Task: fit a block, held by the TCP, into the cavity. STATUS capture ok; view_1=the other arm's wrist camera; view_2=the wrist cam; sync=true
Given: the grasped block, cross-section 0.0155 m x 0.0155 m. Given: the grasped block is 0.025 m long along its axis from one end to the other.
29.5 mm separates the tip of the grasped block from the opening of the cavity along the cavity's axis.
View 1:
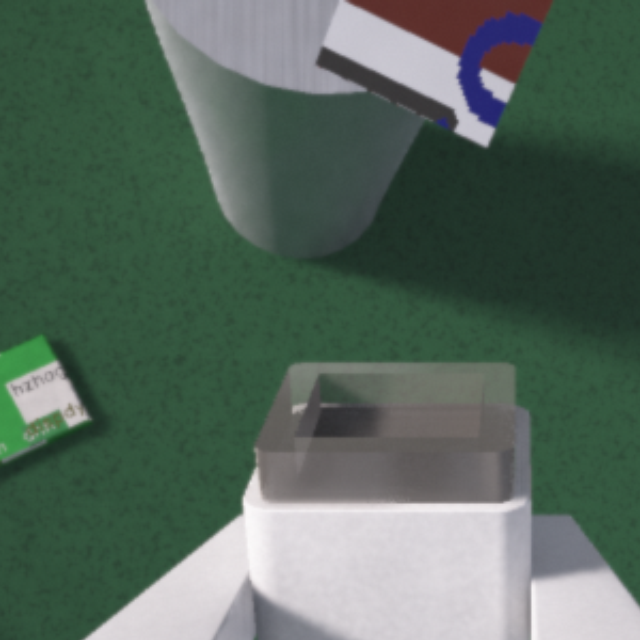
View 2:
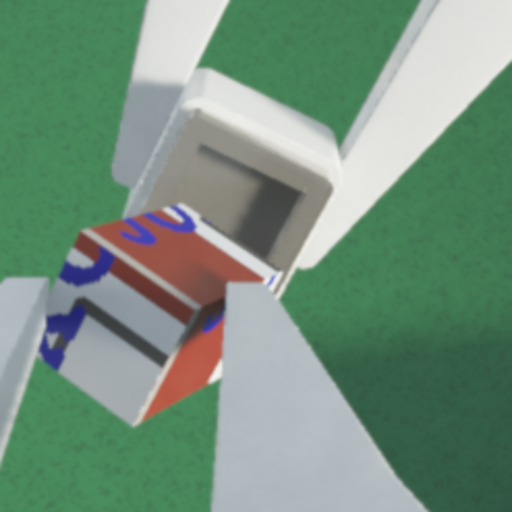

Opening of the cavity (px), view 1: [394, 403]
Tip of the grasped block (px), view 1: [409, 92]
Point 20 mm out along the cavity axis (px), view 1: [385, 199]
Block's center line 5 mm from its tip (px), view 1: [431, 38]
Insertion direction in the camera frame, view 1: [0.00, 0.90, 0.44]
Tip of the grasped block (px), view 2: [204, 288]
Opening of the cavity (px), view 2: [228, 218]
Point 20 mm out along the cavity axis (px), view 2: [224, 269]
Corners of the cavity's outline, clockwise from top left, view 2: [200, 143], [306, 193], [254, 291], [150, 243]
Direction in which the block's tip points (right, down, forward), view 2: [0.41, -0.17, 0.90]
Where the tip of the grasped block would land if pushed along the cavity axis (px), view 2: [212, 211]
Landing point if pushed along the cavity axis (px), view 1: [420, 403]

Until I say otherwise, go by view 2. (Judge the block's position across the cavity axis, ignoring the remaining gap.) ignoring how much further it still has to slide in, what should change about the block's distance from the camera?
make it farther

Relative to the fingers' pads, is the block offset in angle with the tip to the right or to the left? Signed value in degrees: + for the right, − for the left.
+23

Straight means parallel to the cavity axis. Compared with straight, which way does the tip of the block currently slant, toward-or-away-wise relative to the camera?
Away from the camera

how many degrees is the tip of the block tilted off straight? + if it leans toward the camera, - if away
-10°

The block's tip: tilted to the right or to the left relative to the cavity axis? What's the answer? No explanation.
Right

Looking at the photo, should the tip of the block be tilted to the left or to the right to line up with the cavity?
To the left.

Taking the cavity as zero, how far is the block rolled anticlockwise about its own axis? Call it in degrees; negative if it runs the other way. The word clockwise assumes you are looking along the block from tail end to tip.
0

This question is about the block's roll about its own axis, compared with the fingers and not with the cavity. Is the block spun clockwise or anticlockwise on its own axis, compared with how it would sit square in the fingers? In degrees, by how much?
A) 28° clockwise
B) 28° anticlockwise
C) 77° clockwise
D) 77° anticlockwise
A
